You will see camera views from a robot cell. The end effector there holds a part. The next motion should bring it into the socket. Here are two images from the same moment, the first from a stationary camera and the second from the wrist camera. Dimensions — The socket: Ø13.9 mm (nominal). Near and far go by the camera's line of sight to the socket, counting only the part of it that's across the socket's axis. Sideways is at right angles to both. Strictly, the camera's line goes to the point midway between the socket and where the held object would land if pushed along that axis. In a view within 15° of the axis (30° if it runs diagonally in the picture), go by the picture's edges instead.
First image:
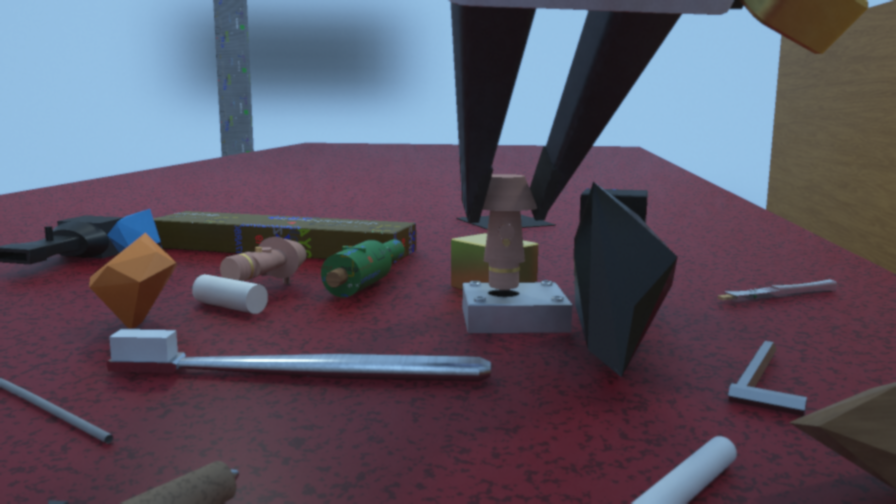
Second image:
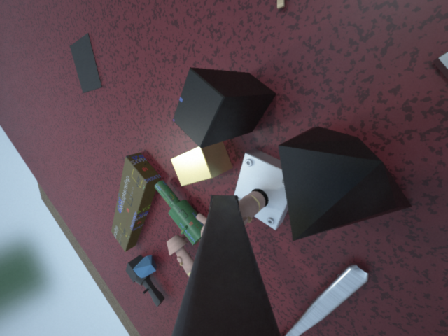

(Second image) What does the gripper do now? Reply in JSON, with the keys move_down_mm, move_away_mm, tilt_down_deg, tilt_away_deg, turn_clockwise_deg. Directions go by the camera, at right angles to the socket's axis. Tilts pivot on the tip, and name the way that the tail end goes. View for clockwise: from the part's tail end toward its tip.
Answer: {"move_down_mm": 0.0, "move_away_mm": 0.0, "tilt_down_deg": 0, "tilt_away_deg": 0, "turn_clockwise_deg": 0}
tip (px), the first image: [503, 286]
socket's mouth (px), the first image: [503, 293]
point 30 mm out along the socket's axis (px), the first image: [504, 228]
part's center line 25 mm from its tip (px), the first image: [504, 231]
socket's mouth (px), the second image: [259, 198]
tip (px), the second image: [256, 199]
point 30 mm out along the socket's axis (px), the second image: [235, 217]
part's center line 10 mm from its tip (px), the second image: [249, 205]
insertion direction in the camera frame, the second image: [0.61, -0.29, 0.74]
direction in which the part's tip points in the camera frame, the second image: [0.61, -0.29, 0.74]
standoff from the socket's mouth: 3 mm
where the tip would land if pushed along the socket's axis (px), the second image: [259, 198]
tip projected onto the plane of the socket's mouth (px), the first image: [503, 293]
